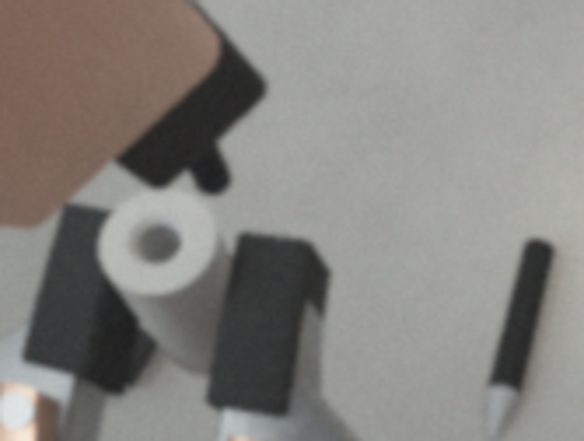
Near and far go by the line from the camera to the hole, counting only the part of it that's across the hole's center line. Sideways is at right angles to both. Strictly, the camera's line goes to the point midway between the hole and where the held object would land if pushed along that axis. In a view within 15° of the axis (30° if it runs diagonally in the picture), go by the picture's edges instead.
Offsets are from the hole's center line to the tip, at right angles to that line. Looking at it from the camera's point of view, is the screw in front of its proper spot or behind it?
front

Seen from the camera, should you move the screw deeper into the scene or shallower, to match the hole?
Deeper

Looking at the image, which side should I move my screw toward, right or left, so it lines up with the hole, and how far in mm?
Left, 8.5 mm

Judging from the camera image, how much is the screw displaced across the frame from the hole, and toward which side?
8.5 mm toward the right

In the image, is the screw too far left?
No
